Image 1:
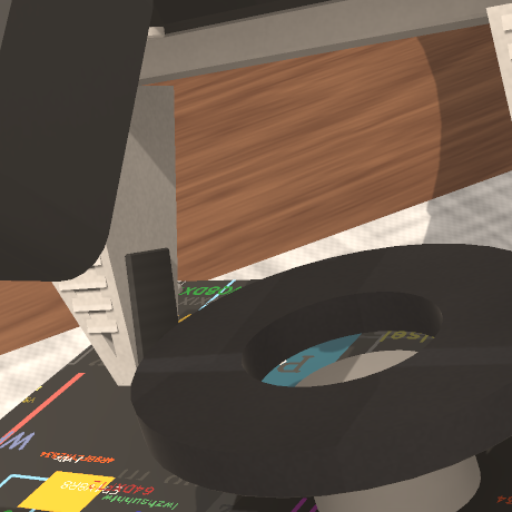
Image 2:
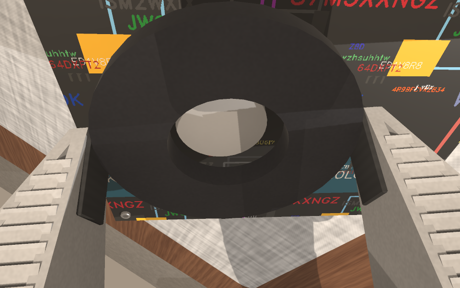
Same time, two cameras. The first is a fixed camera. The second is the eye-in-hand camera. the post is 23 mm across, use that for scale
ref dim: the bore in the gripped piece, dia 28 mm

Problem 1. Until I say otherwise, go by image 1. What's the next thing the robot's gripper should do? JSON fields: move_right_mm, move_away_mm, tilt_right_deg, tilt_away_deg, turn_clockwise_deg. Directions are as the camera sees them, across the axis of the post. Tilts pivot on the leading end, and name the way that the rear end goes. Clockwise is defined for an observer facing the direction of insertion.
{"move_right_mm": 1.3, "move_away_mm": -0.4, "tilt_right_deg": 0, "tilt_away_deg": 0, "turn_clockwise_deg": 0}
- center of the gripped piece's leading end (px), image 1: (352, 377)
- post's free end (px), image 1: (366, 389)
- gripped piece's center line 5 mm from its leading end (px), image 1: (342, 345)
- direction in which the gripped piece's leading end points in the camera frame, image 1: [0.33, 0.93, 0.16]
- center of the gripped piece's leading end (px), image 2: (227, 129)
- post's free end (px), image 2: (221, 125)
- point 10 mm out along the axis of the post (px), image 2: (223, 154)
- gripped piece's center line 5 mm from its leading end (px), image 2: (228, 143)
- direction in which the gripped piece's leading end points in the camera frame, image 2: [-0.06, -0.71, 0.70]
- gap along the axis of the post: 2.0 mm
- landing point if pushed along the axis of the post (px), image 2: (226, 124)
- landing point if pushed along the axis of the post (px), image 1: (356, 390)
